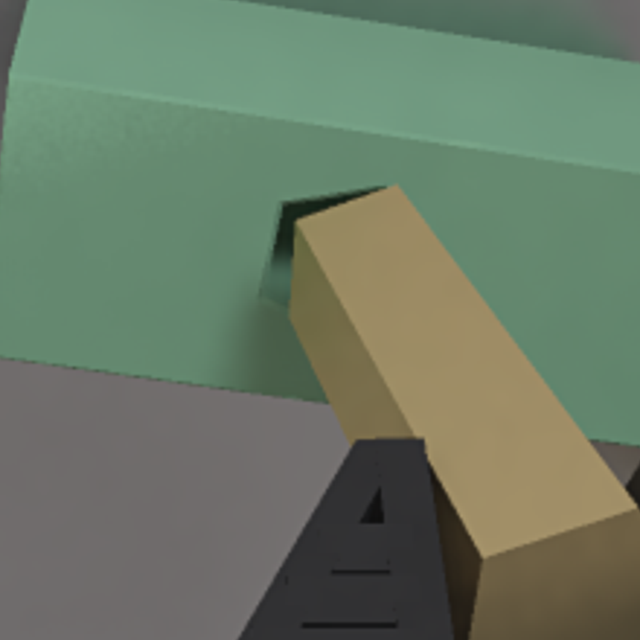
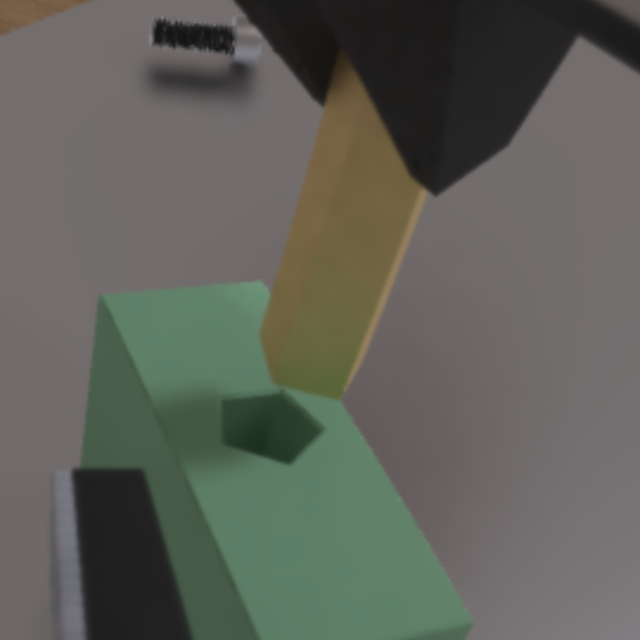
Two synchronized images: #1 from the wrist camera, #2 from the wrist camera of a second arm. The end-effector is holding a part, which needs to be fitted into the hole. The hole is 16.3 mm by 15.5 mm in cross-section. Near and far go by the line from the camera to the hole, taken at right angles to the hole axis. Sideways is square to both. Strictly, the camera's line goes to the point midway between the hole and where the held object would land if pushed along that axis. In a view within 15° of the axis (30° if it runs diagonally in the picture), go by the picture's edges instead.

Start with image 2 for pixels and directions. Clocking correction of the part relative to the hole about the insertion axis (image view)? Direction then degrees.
CW 9 deg

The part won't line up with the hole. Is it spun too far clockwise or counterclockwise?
It's spun 9° too far counterclockwise.

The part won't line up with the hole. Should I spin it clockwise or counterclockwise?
Spin it 9° clockwise.

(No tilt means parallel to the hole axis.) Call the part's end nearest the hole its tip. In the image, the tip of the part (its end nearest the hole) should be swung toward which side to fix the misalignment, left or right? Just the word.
right

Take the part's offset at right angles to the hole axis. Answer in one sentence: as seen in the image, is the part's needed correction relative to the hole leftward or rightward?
Its needed correction is leftward.

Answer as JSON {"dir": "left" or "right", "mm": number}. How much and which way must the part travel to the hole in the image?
{"dir": "left", "mm": 4}

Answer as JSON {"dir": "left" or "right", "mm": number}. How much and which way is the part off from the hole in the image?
{"dir": "right", "mm": 4}

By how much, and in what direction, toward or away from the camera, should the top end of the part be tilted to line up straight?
6° away from the camera

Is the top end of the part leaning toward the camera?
Yes

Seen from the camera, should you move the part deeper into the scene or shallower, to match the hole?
Shallower
